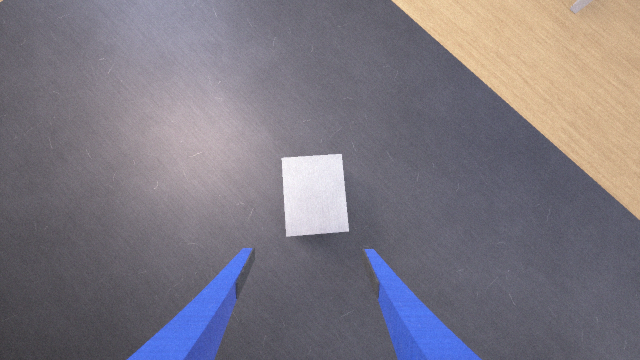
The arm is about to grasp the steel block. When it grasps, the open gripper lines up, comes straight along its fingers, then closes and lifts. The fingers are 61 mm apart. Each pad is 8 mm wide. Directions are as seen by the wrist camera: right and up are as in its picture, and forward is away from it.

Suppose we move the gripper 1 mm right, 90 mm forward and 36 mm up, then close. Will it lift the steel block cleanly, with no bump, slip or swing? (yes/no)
yes

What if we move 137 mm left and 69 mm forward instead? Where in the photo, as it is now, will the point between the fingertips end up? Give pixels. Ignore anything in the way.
[148, 230]

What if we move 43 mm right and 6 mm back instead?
[386, 256]

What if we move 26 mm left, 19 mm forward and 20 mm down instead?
[270, 275]

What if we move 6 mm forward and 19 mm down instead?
[309, 283]
